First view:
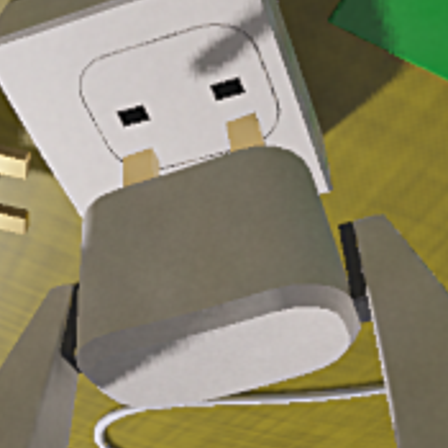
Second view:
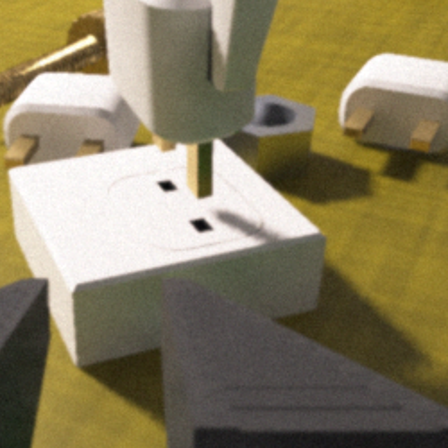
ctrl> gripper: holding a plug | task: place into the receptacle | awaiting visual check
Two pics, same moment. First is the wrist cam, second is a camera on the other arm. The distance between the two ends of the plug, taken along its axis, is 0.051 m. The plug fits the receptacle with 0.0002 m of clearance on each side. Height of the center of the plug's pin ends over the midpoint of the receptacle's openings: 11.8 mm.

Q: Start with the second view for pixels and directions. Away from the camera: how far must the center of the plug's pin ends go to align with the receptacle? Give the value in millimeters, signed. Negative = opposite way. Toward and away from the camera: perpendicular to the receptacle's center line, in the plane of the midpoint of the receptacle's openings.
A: 3
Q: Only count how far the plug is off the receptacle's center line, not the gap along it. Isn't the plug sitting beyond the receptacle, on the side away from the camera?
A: No
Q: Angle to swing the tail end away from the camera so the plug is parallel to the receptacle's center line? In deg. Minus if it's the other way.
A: 7
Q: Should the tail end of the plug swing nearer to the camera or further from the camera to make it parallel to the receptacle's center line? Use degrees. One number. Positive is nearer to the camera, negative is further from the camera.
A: -7
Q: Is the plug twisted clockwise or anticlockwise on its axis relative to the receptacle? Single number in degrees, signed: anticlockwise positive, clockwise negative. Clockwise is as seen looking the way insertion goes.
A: 0
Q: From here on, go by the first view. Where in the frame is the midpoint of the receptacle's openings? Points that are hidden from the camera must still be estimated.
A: (179, 102)
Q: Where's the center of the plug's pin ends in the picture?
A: (191, 140)
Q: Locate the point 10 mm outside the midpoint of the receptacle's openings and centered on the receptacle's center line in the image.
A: (176, 130)
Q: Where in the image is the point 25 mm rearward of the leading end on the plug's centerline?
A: (203, 234)
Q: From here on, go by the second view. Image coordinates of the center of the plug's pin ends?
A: (181, 168)
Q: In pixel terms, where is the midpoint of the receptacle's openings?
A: (183, 204)
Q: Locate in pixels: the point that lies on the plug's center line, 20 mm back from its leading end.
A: (179, 95)
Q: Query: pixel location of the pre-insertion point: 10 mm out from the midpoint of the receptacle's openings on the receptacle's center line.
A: (184, 169)
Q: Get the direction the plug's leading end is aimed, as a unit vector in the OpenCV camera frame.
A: [0.06, 0.76, 0.64]
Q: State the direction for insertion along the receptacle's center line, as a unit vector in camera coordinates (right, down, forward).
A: [0.01, 0.84, 0.55]
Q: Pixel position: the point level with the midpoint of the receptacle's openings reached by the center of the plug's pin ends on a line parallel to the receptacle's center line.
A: (180, 210)
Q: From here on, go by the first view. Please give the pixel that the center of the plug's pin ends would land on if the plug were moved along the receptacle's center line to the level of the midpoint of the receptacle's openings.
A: (194, 107)
